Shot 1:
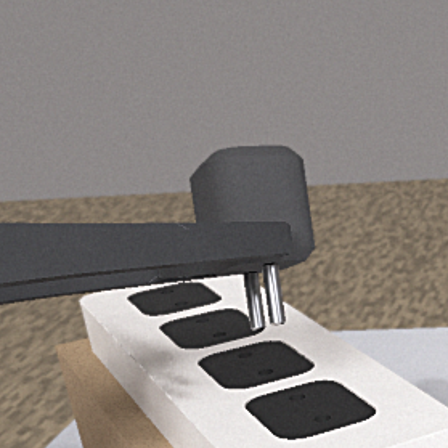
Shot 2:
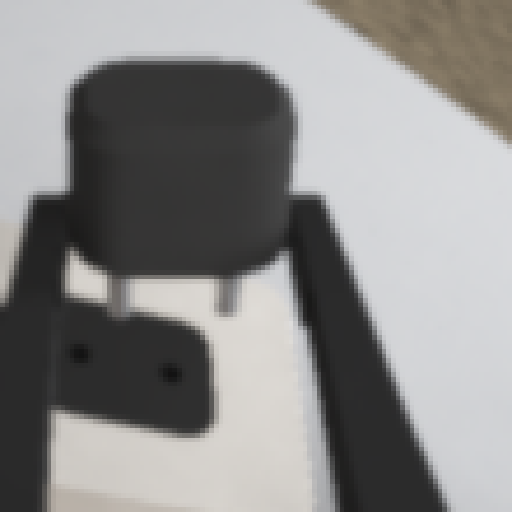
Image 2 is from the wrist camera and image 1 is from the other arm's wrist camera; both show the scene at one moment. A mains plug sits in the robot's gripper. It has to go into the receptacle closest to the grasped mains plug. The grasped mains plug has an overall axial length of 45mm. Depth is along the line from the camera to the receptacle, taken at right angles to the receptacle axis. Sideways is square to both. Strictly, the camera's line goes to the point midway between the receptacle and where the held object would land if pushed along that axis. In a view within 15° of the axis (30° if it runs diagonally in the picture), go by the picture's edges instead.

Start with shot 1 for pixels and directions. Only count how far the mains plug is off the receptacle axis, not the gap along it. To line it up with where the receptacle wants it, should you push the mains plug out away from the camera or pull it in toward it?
Push out
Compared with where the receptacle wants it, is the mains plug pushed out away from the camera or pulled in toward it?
Pulled in
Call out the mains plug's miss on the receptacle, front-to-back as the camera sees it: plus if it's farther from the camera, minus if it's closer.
-2 mm
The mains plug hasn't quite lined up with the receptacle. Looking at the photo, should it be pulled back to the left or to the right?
It should be pulled back to the right.
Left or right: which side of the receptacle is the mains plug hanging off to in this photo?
left
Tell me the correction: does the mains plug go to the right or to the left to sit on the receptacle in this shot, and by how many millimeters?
To the right, 8 millimeters
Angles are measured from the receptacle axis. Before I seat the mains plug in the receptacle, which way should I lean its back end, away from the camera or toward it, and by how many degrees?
Toward the camera, by 21 degrees.
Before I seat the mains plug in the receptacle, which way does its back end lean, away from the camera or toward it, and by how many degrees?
Away from the camera, by 21 degrees.
